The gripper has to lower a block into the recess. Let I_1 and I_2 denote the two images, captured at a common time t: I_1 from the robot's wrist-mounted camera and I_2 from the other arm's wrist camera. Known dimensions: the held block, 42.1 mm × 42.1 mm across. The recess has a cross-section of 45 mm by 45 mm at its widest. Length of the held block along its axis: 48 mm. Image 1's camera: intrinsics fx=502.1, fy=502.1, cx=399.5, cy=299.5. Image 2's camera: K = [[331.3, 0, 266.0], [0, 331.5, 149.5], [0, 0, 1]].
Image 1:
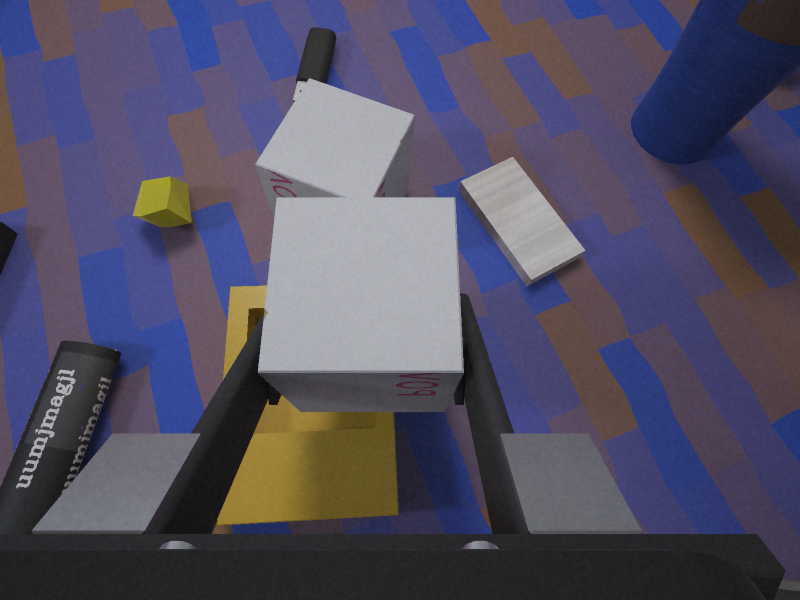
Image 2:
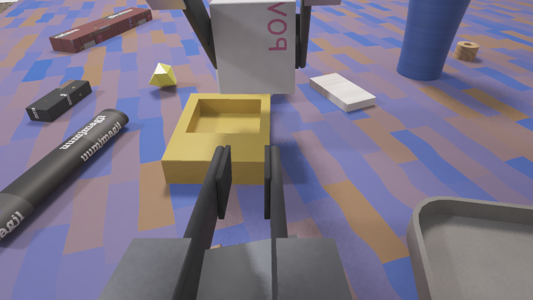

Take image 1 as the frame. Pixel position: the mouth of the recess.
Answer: (309, 365)

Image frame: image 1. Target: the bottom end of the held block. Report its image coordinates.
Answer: (374, 343)

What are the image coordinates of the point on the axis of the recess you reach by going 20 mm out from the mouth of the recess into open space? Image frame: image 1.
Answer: (301, 350)

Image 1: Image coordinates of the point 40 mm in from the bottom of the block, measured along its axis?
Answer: (365, 293)

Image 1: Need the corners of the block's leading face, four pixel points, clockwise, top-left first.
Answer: (311, 282), (438, 282), (442, 410), (302, 410)

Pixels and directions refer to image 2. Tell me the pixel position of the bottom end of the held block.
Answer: (260, 79)

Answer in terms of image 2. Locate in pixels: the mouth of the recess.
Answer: (226, 114)

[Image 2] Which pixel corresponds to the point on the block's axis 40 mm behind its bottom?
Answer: (256, 10)

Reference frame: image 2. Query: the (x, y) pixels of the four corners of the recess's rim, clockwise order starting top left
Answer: (198, 98), (261, 99), (259, 133), (185, 132)

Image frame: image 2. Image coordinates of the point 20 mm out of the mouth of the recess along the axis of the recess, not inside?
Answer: (224, 86)

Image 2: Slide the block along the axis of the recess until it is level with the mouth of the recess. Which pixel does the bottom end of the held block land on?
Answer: (260, 115)

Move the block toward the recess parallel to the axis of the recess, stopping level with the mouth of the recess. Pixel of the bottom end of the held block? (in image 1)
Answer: (374, 363)

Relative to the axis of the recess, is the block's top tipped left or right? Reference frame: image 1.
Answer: left

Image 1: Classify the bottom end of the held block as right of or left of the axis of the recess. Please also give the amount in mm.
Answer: right, 23 mm

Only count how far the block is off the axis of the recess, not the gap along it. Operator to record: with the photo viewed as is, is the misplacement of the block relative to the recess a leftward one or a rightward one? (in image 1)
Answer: Rightward

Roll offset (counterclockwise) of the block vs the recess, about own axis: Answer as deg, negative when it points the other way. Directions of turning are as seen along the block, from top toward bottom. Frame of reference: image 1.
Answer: -3

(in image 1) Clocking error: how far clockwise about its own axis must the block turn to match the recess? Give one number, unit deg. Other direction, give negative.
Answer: -3
